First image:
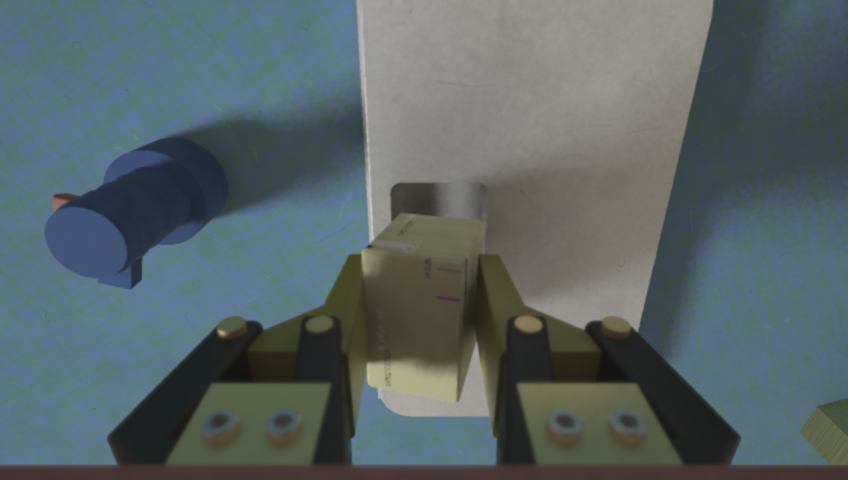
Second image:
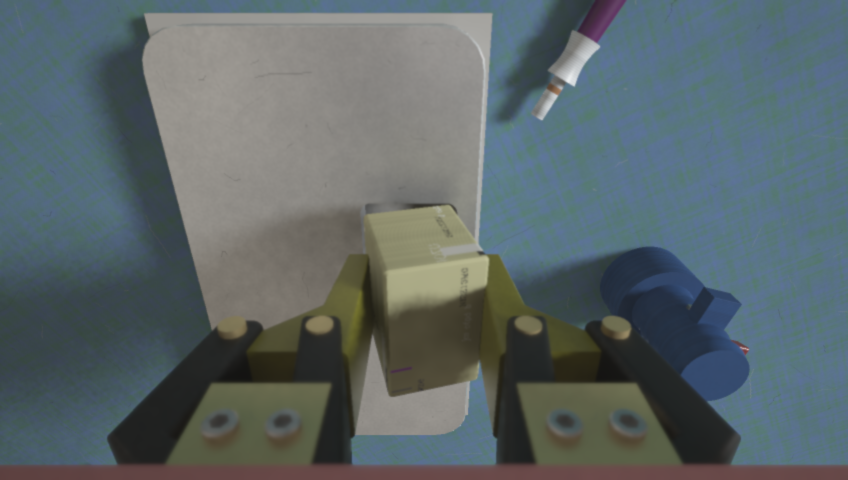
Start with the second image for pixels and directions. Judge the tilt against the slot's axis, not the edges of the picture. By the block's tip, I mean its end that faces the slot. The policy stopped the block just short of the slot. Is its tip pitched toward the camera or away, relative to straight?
Its tip is pitched toward the camera.
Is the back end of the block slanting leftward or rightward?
It slants rightward.
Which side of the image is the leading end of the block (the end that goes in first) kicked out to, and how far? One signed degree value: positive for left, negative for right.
15°
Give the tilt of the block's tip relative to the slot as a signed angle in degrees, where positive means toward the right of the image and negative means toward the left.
-15°
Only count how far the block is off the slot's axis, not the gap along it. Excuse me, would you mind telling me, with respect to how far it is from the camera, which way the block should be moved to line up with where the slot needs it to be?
Farther from the camera
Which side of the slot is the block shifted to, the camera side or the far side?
The camera side, 4.4 mm.
